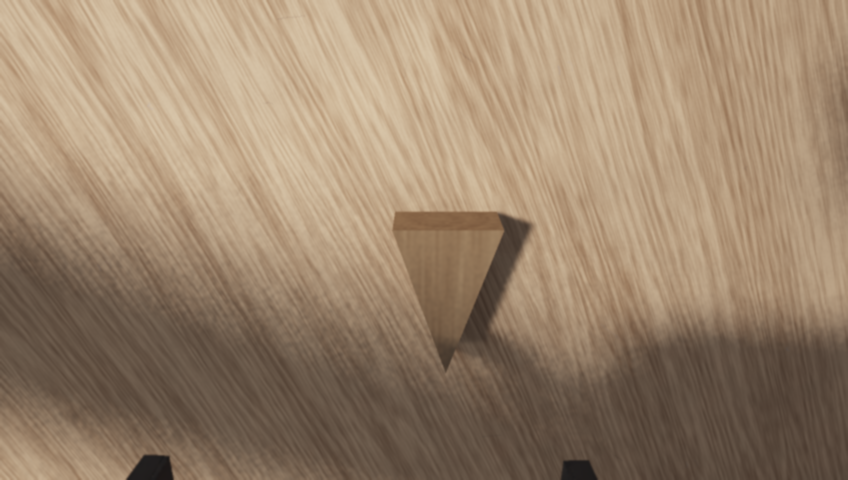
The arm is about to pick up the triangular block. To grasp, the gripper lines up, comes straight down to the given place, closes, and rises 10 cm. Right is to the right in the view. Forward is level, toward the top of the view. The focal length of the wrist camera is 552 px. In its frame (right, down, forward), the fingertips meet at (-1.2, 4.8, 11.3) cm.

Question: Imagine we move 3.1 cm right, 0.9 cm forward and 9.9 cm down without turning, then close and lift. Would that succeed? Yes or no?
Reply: Yes
